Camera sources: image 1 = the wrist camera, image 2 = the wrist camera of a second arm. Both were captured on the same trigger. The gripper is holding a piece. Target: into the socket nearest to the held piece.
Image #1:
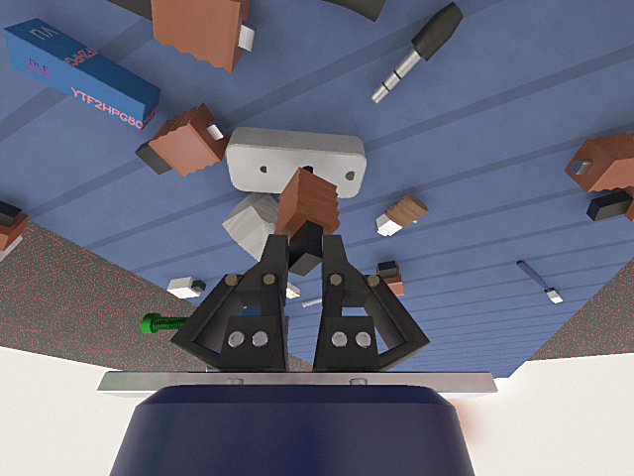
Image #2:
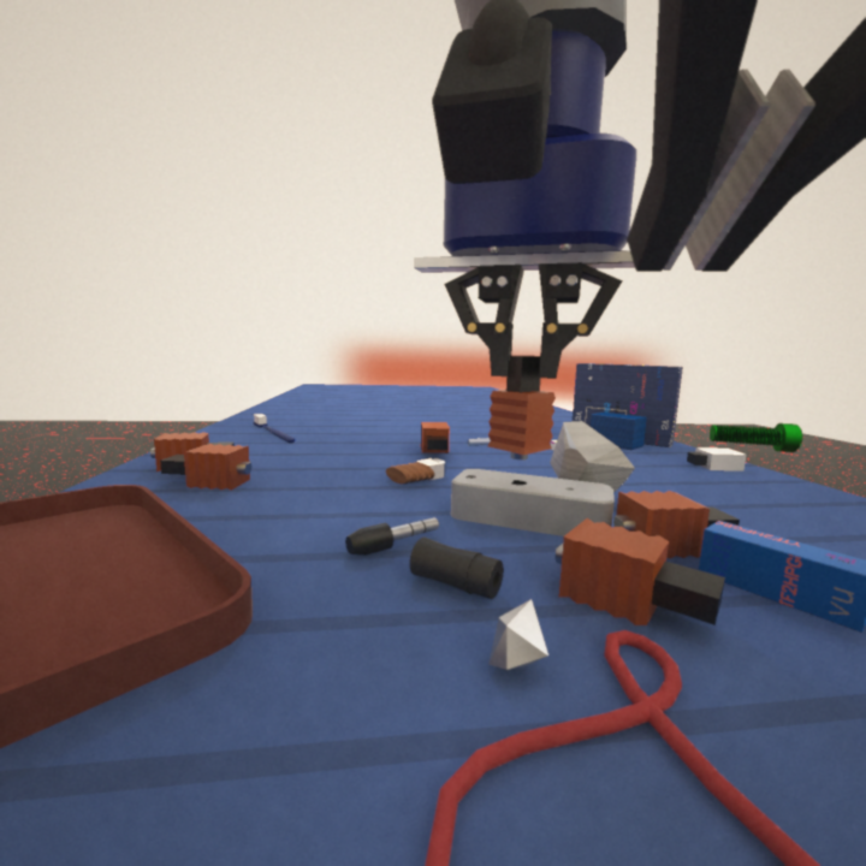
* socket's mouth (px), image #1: (308, 172)
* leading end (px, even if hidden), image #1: (307, 185)
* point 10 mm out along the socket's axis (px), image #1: (307, 182)
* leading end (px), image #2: (518, 458)
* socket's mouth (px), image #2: (517, 482)
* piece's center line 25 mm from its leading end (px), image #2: (521, 414)
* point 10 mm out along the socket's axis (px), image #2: (518, 465)
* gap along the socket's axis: 0.015 m
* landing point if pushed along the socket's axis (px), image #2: (517, 483)
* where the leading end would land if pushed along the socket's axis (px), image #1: (308, 170)

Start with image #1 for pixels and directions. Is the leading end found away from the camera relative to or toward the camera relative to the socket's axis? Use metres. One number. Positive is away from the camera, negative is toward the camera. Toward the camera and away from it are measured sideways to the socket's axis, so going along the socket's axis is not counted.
-0.001

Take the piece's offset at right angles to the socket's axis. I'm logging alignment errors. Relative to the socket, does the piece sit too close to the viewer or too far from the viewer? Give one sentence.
It sits too close to the viewer.

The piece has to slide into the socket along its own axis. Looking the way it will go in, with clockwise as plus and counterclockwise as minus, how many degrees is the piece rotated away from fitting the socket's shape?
+27°

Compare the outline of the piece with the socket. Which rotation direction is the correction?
Counterclockwise

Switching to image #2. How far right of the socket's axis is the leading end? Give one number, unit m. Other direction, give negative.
0.000

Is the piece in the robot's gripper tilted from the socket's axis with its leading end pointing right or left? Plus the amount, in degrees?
0°

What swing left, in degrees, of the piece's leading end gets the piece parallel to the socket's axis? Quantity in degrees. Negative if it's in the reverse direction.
0
